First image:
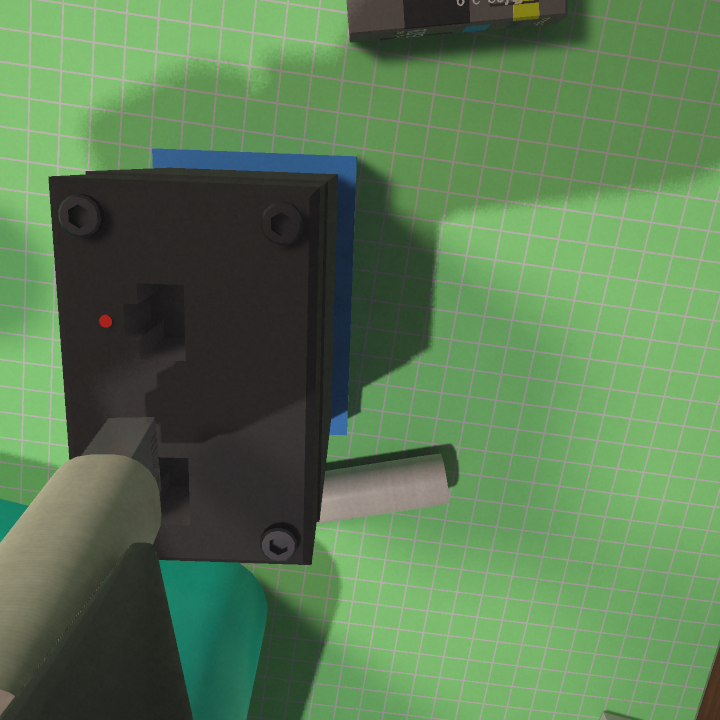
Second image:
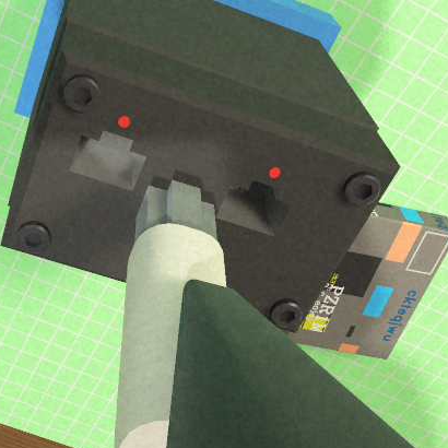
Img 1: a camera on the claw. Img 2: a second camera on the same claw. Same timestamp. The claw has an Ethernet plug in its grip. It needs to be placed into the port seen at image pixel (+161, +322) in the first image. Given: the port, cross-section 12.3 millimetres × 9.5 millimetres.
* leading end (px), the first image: (135, 453)
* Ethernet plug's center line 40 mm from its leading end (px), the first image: (34, 630)
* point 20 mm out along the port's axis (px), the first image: (121, 355)
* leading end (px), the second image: (174, 210)
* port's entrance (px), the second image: (253, 211)
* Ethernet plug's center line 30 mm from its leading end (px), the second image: (175, 323)
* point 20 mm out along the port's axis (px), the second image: (270, 270)
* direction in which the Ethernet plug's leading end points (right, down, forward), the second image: [0.06, -0.61, 0.79]
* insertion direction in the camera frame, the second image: [0.02, -0.58, 0.81]
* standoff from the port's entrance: 12 mm
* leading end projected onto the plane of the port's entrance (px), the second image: (171, 178)
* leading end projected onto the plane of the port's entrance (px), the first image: (157, 424)

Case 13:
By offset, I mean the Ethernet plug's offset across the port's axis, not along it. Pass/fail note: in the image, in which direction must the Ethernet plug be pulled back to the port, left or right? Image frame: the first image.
Right

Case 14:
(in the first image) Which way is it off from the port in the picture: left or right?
Left

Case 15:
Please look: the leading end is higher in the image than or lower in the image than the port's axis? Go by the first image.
lower

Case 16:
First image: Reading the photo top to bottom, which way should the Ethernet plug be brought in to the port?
Toward the top

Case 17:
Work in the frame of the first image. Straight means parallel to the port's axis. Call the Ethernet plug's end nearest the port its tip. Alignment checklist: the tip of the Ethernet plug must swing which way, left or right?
right

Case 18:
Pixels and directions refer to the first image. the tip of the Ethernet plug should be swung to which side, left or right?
right

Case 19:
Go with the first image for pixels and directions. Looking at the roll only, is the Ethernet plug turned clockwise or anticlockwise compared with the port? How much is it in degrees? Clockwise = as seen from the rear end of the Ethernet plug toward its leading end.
anticlockwise, 2°

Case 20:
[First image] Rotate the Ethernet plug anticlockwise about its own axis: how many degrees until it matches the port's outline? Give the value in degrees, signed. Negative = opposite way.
-2

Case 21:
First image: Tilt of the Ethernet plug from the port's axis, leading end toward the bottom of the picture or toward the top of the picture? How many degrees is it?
up, 2°

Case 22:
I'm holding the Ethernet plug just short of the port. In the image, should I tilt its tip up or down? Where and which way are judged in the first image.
Down
